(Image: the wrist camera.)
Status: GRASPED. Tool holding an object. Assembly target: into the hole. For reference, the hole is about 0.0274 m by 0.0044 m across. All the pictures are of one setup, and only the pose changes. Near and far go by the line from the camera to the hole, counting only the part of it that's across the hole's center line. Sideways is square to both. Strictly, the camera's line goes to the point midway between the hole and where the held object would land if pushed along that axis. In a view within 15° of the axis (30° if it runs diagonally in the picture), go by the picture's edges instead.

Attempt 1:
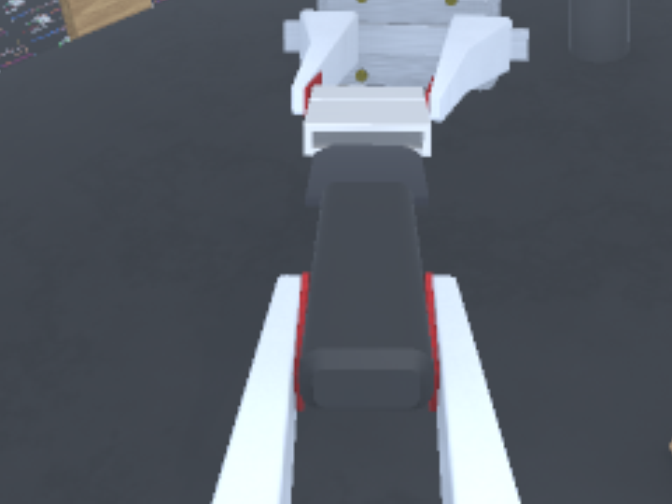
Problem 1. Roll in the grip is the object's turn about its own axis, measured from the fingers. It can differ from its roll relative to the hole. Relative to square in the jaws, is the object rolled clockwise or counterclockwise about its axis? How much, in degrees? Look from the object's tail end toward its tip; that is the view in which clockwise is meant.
0°

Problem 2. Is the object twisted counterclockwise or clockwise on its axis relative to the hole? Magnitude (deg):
0°

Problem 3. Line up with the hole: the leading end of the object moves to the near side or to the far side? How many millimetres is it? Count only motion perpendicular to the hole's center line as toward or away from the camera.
0.0 mm
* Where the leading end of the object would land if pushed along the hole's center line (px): [367, 140]

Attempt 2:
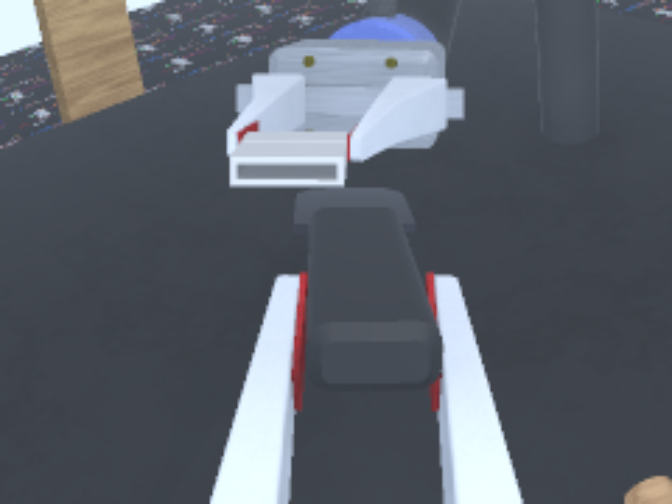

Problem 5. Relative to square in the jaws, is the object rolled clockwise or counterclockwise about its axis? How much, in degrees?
0°

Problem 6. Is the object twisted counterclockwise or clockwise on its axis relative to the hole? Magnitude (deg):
0°

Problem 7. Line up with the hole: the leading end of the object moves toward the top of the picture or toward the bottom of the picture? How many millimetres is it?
Down, 1.1 mm
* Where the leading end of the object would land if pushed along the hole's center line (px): [350, 167]

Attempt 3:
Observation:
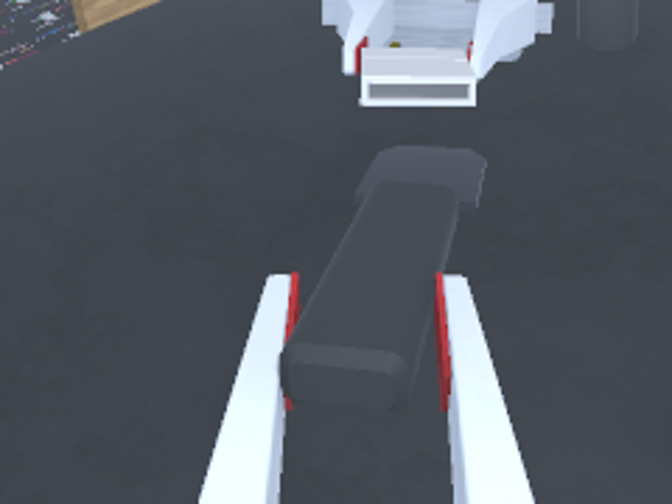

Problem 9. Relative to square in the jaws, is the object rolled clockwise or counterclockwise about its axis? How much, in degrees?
0°

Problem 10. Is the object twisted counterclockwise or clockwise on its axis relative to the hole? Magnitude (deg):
0°

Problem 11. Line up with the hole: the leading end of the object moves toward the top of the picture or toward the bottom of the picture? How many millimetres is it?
Up, 6.5 mm
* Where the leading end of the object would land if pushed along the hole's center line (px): [427, 114]

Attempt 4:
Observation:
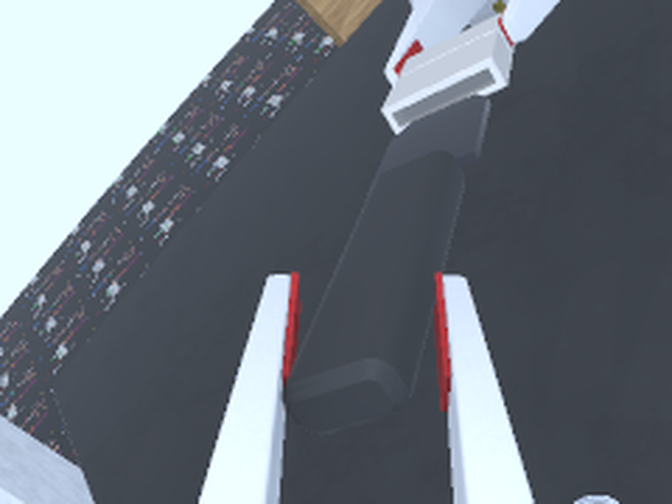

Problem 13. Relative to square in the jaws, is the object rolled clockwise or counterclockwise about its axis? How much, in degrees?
Counterclockwise, 30°

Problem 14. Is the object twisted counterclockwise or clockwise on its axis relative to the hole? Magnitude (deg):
Clockwise, 1°

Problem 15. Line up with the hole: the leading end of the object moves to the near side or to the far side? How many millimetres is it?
Far side, 1.7 mm
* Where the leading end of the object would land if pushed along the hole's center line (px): [449, 94]

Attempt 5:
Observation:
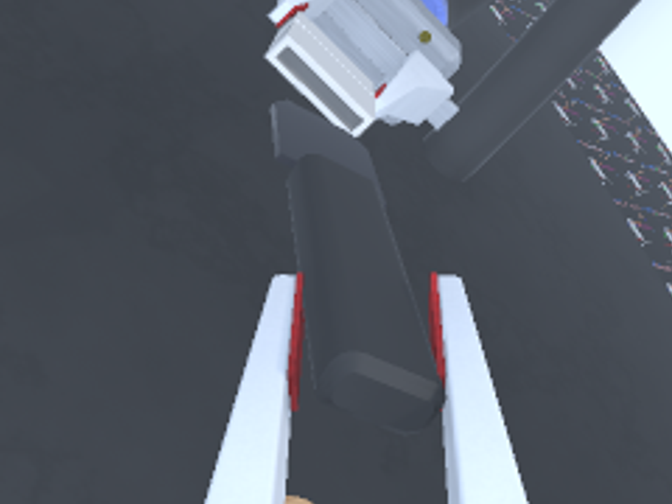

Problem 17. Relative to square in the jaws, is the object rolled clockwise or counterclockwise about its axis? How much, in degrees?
Clockwise, 31°

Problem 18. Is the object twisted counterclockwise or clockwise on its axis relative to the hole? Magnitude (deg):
Counterclockwise, 14°

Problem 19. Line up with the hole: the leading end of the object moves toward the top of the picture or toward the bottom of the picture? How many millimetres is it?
Up, 3.1 mm
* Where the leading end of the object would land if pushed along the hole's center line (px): [320, 100]

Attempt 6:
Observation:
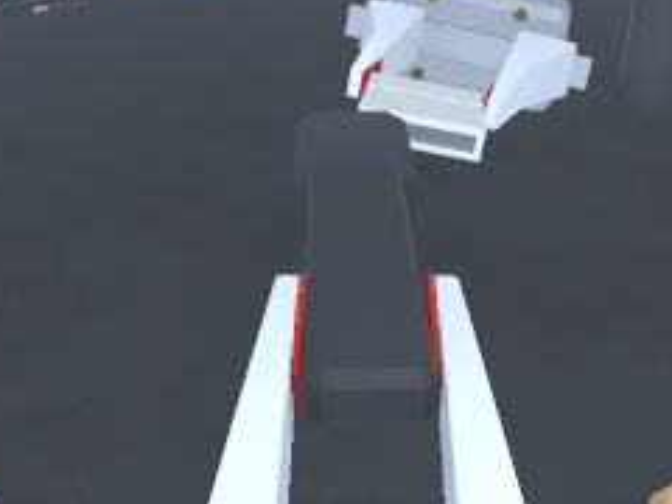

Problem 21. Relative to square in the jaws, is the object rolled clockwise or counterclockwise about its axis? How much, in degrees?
0°

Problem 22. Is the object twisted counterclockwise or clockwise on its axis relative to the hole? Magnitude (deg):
Counterclockwise, 10°

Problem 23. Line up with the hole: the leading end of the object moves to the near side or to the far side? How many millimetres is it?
Far side, 1.7 mm
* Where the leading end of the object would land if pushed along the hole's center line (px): [351, 109]

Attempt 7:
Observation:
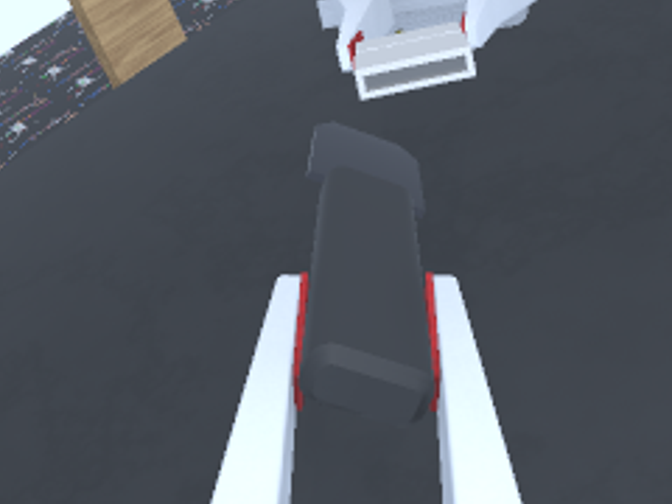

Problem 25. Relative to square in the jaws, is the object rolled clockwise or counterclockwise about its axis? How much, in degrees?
Clockwise, 20°

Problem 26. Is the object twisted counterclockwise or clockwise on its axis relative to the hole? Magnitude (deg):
Clockwise, 33°

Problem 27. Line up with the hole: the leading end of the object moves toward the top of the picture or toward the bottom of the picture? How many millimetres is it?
Up, 9.6 mm
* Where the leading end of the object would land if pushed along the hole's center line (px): [366, 109]

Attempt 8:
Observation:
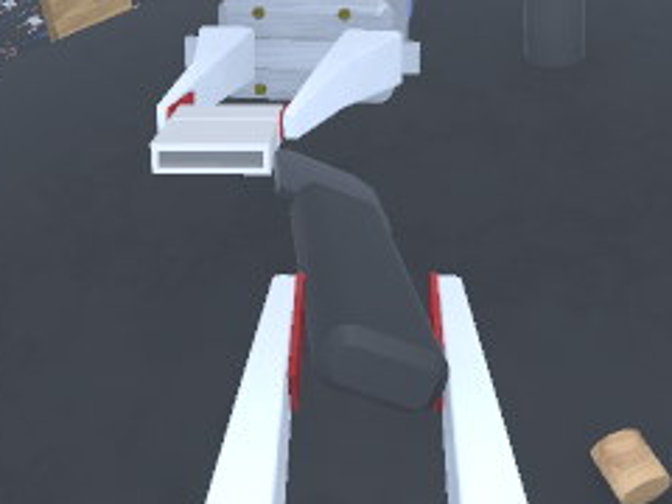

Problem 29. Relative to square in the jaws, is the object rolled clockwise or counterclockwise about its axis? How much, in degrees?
Clockwise, 24°

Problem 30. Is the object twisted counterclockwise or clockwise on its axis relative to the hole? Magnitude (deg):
Clockwise, 24°

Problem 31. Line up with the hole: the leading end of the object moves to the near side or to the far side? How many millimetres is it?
Far side, 12.7 mm
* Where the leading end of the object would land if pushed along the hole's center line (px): [323, 148]
